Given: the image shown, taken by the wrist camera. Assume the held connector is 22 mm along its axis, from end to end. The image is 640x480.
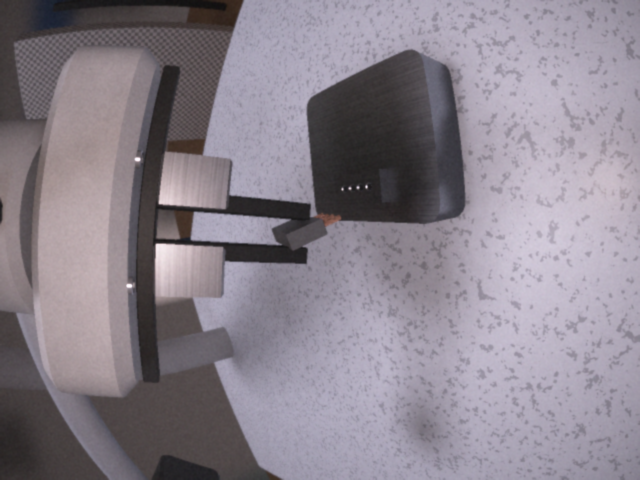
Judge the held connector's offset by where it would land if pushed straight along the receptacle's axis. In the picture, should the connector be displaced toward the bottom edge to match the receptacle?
No
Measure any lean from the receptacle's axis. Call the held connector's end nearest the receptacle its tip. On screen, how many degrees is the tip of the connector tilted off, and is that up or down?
16°, up
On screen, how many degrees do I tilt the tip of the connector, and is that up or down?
16°, down
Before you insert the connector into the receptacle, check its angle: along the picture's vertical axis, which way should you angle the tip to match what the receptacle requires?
Down
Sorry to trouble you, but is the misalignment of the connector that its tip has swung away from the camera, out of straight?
No
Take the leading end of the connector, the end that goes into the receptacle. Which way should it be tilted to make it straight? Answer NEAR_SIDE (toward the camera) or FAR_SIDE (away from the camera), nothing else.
FAR_SIDE
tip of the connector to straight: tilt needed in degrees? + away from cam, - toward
+13°
